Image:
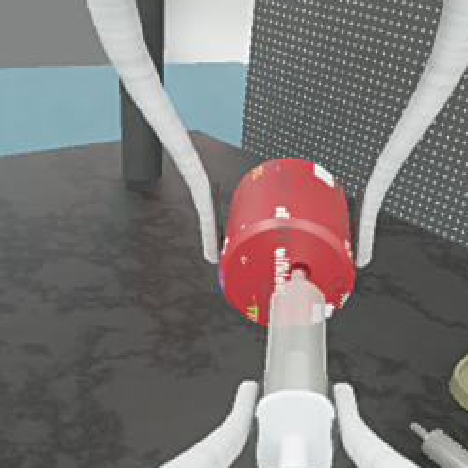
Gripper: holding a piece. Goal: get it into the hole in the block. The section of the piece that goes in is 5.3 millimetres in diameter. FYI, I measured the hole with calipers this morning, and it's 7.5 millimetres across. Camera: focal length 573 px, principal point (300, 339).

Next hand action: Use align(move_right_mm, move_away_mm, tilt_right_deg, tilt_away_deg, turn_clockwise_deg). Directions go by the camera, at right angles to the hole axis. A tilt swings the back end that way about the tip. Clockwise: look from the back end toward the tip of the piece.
align(0.5, 0.1, 0, 0, 0)

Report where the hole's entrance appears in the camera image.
(299, 272)

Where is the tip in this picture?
(298, 275)

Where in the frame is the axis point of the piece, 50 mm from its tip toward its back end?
(295, 389)

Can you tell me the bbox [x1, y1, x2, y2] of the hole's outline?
[288, 262, 311, 281]

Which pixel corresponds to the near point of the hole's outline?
(300, 262)

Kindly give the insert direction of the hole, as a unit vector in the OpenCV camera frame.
[0.01, -0.66, 0.75]

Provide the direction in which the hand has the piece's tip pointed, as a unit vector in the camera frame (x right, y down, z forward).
[0.01, -0.66, 0.75]

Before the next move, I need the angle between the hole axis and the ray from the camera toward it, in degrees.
35°

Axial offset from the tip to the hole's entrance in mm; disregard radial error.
2 mm

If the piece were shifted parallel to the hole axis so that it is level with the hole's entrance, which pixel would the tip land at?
(298, 271)
